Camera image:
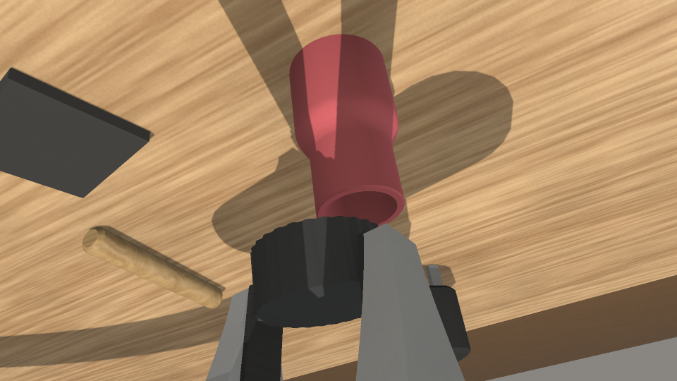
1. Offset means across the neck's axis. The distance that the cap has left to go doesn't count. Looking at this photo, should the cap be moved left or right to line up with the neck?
It should be moved right.
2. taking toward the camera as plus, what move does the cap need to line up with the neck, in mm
-8.3 mm
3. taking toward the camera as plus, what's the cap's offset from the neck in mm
+8.3 mm
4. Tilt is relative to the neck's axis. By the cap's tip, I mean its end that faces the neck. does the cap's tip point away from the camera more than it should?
no
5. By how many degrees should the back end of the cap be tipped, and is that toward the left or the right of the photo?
2°, toward the left.
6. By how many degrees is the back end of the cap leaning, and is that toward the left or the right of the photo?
2°, toward the right.
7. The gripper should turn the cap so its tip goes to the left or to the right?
So the tip goes to the right.
